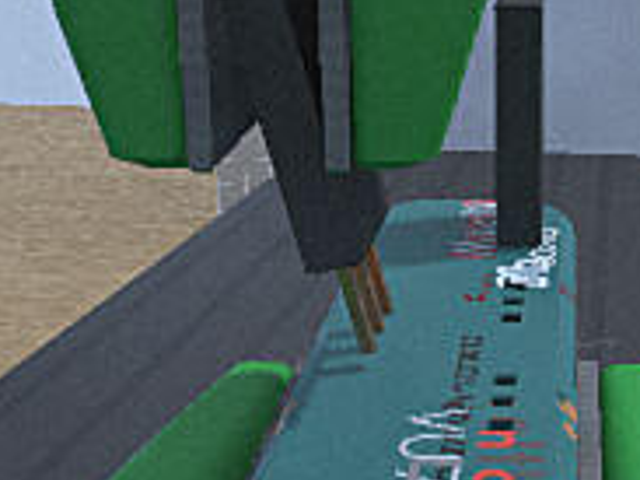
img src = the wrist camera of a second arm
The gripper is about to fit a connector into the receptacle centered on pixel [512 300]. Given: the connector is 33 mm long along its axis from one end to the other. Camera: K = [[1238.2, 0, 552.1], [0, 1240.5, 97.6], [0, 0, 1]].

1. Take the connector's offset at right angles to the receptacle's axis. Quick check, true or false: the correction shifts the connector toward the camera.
False
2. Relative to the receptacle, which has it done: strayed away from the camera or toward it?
toward
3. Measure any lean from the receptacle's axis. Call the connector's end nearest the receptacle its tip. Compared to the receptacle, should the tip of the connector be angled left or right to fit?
Left.
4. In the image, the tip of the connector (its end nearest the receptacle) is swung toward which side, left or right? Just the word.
right
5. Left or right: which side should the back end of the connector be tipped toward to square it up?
Right
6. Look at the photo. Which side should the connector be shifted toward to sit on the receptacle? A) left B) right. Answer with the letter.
B
